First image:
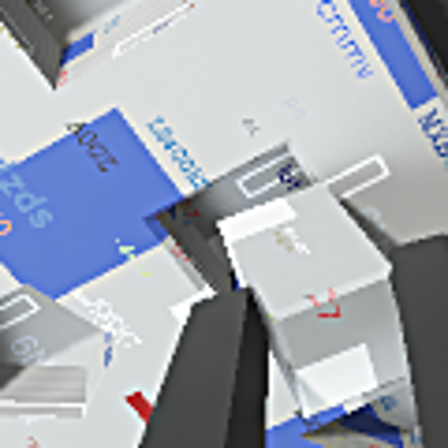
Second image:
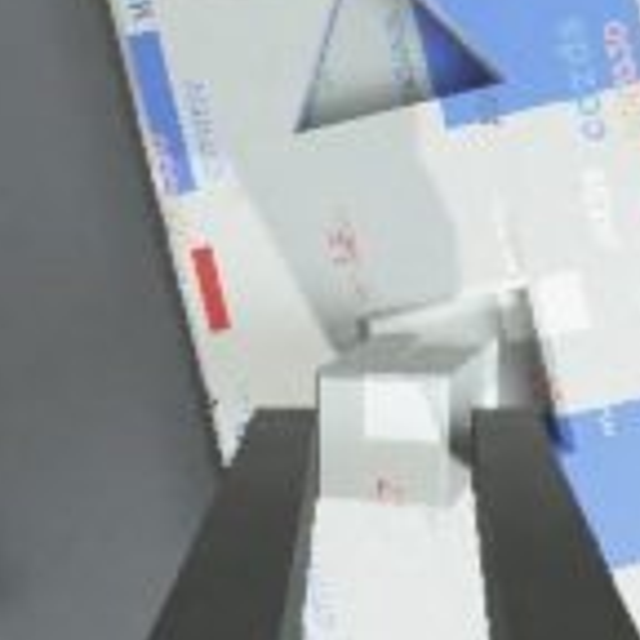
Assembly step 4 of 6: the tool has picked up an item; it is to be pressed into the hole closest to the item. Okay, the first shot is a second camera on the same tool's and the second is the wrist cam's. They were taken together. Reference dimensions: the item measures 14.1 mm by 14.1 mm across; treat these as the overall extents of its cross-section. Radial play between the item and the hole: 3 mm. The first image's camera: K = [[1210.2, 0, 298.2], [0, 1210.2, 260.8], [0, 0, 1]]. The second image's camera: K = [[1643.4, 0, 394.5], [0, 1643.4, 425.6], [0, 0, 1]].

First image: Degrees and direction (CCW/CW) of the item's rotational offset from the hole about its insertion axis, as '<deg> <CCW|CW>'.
15 CW

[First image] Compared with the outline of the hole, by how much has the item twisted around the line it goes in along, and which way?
Clockwise, 15°.

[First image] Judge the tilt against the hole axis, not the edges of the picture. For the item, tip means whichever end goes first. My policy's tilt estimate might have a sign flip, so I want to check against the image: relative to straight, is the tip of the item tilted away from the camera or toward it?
The tip is tilted away from the camera.

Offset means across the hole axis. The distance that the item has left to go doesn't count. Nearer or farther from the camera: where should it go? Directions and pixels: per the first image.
farther

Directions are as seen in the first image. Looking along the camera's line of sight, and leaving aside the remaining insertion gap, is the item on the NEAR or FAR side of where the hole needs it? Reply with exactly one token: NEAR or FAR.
NEAR

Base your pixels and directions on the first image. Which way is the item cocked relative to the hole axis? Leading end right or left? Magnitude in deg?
Left, 11 degrees

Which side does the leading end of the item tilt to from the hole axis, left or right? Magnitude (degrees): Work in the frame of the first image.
Left, 11 degrees

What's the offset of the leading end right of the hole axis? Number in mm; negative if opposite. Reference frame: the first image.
3.2

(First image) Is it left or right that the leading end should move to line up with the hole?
Left
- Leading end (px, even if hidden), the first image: (284,247)
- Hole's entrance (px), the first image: (259,239)
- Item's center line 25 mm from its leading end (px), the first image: (341,333)
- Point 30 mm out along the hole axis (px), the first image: (274,389)
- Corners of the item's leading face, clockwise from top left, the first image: (224,222), (316,187), (341,270), (253,305)
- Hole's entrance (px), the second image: (466,384)
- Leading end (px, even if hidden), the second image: (438,393)
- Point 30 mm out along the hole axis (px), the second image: (474,396)
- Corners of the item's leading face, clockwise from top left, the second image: (387,338), (491,343), (489,448), (386,442)
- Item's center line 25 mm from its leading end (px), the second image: (387,436)
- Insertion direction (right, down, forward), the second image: [0.01, -0.07, 1.00]
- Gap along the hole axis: 4.6 mm
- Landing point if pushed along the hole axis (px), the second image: (437,391)
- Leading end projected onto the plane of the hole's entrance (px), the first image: (281,227)

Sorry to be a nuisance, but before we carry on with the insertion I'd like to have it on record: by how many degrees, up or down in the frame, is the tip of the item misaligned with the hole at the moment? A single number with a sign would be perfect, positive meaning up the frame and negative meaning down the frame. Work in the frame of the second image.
+8°

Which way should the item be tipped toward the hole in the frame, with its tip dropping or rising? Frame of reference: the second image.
dropping

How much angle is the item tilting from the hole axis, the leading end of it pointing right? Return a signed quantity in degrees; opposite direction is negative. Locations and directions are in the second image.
13
